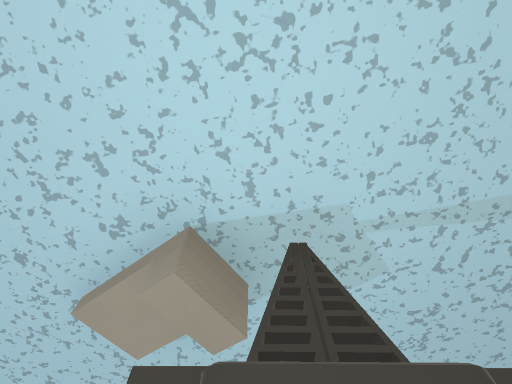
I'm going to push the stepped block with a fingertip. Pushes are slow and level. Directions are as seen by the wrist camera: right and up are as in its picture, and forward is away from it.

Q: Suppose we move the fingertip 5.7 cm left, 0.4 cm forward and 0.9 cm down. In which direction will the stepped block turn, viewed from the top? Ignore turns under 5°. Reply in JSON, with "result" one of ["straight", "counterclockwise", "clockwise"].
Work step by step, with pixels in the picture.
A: The push goes from [297, 247] to [195, 262].
In the picture, it goes mostly left.
The center of mass is at [172, 298].
The push's line passes above the center of mass.
Pushing left, above the center of mass, turns it counterclockwise.
Answer: {"result": "counterclockwise"}

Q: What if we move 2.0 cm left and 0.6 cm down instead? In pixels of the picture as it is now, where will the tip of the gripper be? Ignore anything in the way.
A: [261, 258]

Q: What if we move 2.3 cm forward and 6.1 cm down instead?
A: [292, 337]

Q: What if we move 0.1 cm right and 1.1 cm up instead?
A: [299, 227]
